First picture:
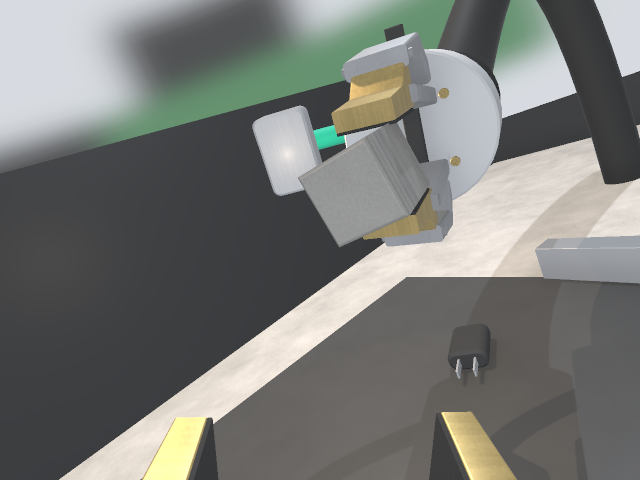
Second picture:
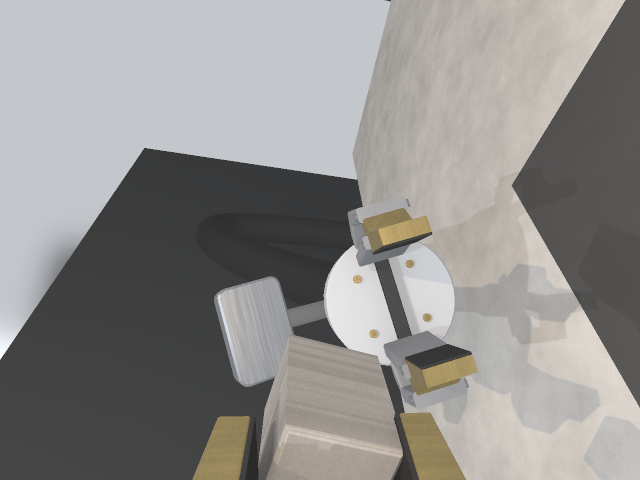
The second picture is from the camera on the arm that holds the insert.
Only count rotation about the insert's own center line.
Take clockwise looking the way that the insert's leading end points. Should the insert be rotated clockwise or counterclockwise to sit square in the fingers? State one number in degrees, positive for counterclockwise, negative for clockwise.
+17
